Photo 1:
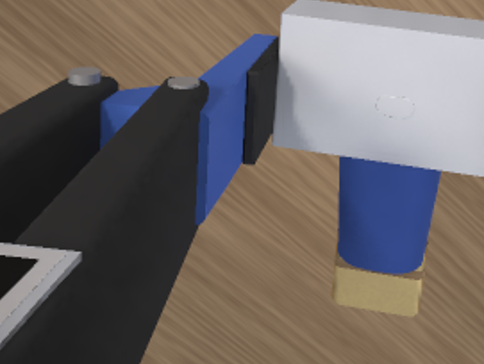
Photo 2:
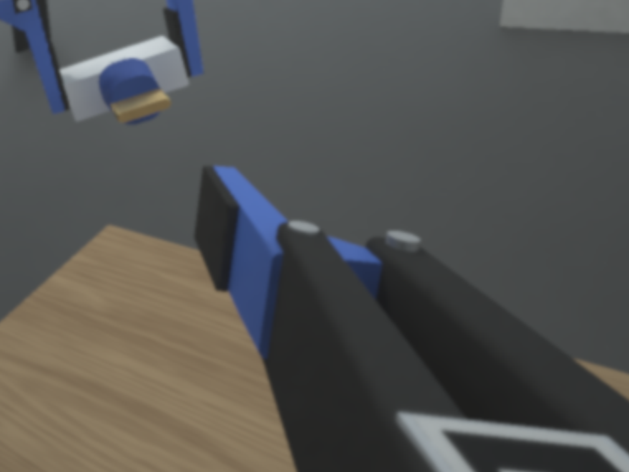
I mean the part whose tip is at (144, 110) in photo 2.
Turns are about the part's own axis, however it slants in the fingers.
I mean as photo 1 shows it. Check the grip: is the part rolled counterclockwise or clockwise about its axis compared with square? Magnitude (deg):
3° clockwise
